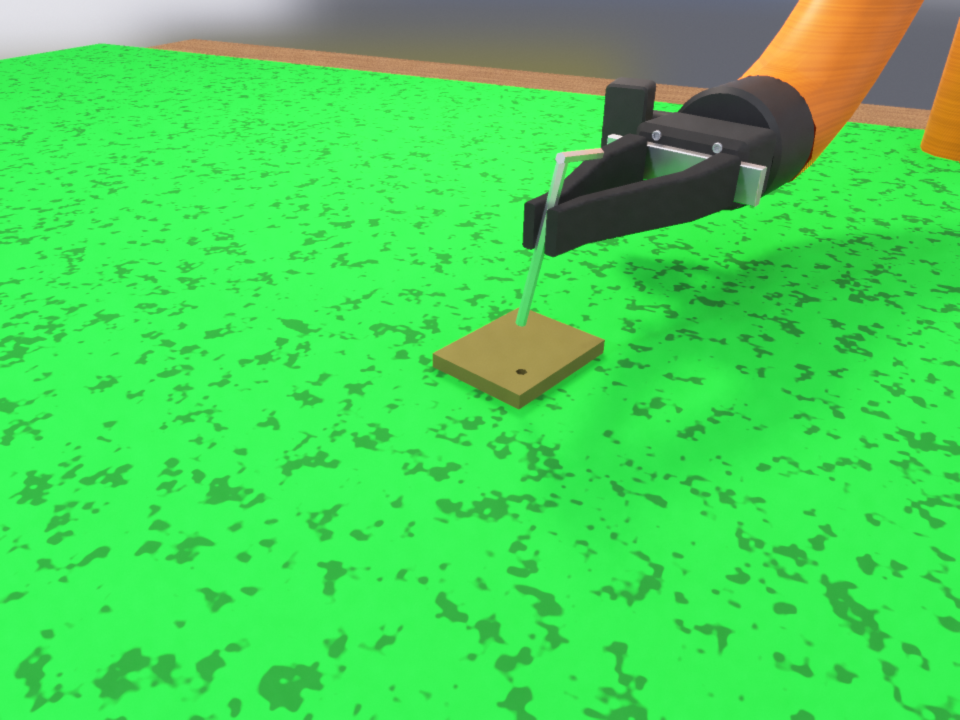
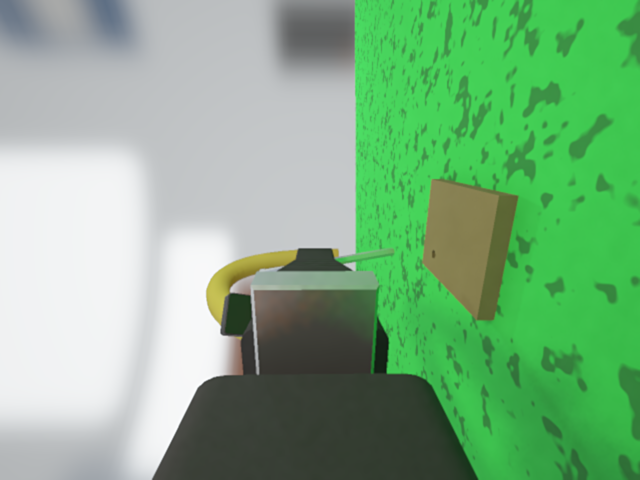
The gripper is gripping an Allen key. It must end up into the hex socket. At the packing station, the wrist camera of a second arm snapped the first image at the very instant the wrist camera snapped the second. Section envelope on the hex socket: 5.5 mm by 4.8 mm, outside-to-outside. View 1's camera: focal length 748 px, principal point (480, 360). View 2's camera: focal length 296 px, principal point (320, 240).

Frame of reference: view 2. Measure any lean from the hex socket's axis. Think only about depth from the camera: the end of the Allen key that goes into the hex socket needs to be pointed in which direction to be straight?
Toward the camera
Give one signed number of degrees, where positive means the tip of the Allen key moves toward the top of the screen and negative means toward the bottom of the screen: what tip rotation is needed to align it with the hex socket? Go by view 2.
-9.5
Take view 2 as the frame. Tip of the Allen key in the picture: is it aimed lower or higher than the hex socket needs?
higher
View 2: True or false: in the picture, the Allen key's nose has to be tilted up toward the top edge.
False
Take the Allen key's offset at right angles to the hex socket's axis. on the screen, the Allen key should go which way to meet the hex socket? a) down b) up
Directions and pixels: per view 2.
a
